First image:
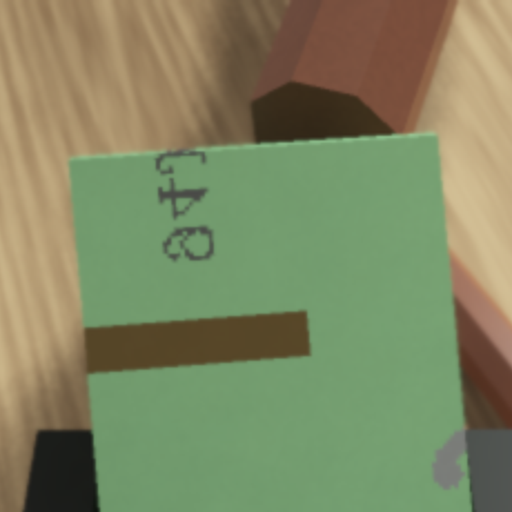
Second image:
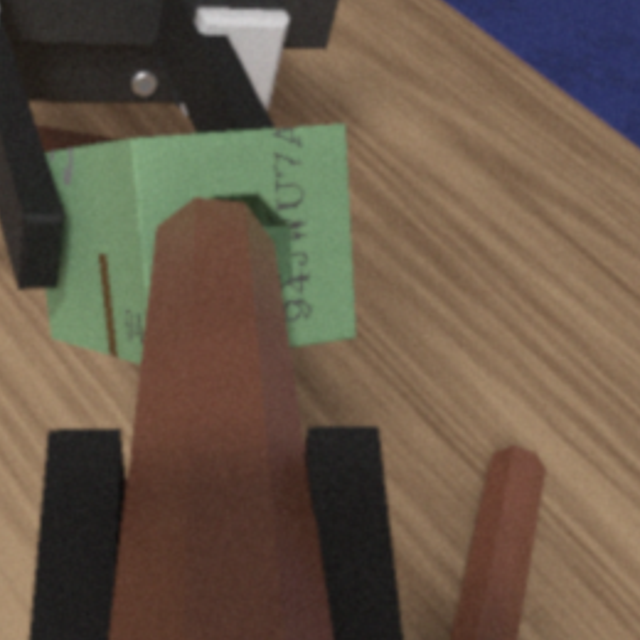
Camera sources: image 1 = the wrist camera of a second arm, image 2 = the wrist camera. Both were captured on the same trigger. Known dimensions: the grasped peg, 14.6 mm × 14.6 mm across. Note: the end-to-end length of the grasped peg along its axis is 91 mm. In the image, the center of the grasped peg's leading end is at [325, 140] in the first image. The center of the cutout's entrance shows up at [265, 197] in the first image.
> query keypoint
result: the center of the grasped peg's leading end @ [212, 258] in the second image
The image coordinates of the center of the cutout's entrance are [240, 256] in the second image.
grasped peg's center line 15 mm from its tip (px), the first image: [371, 16]
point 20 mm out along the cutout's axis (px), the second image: [313, 261]
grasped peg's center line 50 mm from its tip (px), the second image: [214, 438]
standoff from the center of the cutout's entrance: 4.8 mm
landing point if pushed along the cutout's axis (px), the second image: [197, 257]
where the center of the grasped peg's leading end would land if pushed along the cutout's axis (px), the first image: [330, 191]
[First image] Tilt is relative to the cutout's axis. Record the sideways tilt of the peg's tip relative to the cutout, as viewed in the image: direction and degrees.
Left, 22.3°
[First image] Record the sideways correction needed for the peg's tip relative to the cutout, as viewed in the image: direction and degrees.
Right, 22.3°
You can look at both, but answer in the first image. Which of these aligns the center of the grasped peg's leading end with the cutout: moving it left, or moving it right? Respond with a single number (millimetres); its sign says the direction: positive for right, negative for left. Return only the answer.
-6.1
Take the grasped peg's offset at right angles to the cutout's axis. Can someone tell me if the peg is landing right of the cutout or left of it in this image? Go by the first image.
It's landing right of it.
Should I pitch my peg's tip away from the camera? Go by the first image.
Yes.
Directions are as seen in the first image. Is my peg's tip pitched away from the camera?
No.
